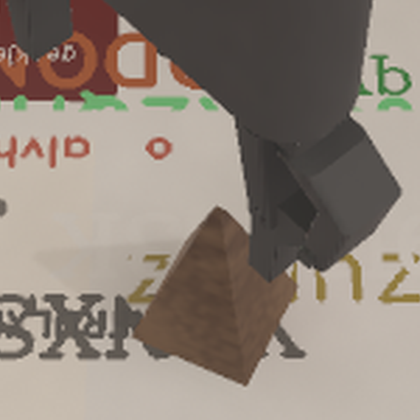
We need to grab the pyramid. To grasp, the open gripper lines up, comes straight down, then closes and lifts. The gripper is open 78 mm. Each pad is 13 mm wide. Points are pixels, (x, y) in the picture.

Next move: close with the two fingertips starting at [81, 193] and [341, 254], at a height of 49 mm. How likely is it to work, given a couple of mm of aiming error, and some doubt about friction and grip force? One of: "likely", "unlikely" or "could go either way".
likely
